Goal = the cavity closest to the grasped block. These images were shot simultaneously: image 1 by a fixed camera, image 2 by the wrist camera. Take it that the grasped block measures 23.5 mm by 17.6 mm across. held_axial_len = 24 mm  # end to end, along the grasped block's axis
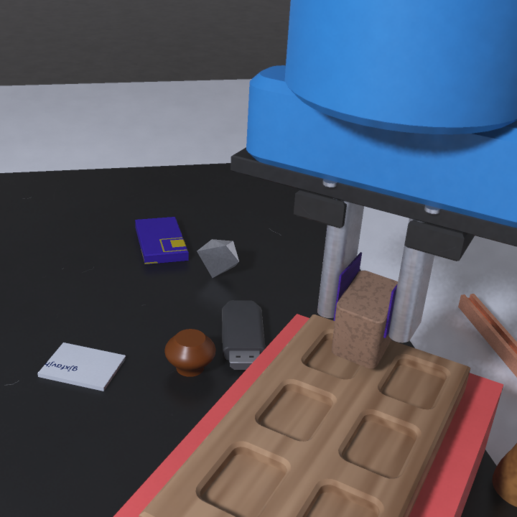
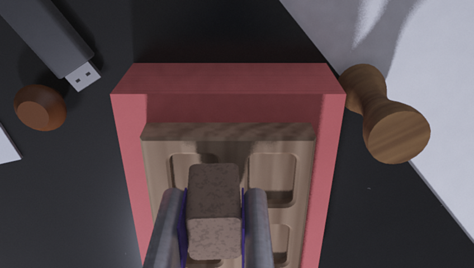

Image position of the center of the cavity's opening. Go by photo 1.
(338, 352)
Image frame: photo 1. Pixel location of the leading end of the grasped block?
(363, 341)
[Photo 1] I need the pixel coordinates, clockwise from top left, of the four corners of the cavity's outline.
(328, 328), (372, 344), (348, 379), (301, 362)
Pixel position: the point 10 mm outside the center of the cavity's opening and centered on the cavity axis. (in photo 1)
(340, 331)
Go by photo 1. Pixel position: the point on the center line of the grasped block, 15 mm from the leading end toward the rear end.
(368, 312)
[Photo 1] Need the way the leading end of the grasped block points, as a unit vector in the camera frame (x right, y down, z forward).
[-0.01, 0.77, 0.64]
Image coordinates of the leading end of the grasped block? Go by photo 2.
(214, 185)
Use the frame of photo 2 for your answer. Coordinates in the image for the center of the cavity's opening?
(194, 181)
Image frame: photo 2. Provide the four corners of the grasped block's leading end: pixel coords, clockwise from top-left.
(189, 164), (237, 162), (237, 204), (194, 205)
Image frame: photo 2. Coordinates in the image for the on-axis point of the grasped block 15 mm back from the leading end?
(214, 218)
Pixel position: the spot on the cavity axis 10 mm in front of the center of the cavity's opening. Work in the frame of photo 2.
(192, 198)
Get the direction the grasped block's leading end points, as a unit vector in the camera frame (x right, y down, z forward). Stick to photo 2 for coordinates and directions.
[-0.05, -0.64, 0.77]
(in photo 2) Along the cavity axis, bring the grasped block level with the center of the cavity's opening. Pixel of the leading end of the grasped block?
(215, 174)
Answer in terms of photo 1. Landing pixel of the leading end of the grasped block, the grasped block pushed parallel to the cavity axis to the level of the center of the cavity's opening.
(361, 355)
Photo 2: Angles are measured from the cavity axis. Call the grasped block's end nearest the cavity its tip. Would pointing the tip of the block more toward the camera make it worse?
Yes
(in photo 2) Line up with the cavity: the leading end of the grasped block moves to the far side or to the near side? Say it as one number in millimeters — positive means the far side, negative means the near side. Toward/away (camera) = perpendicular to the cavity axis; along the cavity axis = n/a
4.5
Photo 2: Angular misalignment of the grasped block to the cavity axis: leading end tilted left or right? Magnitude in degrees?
4° left
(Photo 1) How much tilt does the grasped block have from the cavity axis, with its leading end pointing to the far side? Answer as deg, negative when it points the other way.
10
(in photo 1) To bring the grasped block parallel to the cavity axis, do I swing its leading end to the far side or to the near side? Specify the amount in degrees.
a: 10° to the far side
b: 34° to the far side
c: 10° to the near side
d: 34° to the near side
c
